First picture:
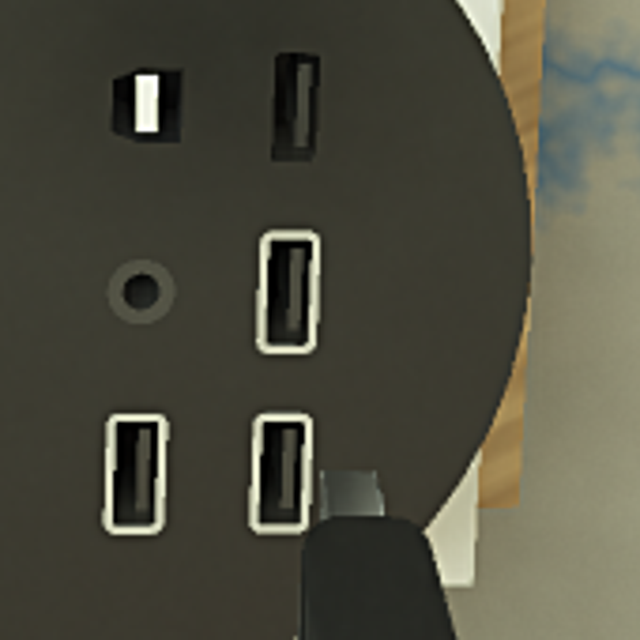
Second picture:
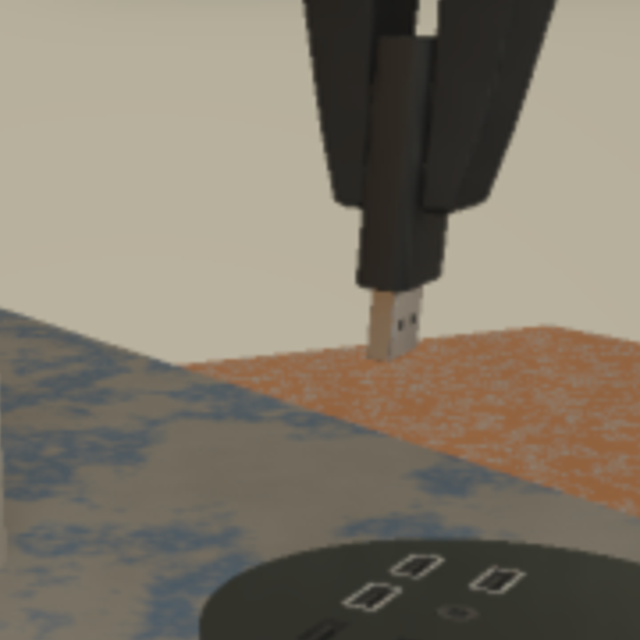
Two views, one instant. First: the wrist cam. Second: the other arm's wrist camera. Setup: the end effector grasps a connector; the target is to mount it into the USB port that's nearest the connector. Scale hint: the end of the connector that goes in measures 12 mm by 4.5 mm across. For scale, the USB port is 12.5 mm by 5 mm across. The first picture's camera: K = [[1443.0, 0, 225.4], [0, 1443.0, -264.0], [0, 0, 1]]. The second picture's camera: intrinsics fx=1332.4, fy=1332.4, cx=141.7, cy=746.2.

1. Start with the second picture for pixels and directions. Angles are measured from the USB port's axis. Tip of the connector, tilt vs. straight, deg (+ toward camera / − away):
-4°
